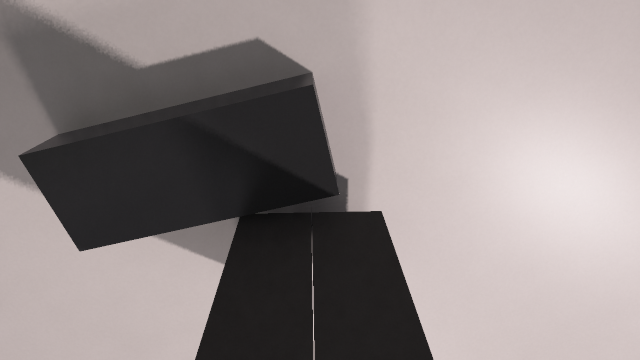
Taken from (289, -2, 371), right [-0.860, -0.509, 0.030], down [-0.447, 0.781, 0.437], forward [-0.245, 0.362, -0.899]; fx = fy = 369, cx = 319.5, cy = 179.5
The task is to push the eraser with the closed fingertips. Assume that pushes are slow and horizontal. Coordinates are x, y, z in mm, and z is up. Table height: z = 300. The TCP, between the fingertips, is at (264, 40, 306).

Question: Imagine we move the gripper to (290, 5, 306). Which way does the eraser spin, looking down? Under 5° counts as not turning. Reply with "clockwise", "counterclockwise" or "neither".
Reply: counterclockwise
